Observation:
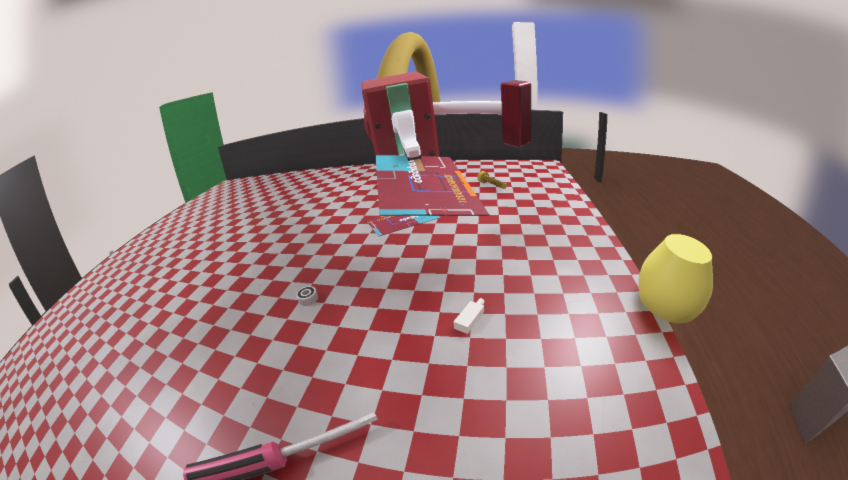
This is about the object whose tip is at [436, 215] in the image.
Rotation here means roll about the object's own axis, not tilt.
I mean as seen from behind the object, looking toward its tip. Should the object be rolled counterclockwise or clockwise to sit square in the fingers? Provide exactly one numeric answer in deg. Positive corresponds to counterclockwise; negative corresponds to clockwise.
-13
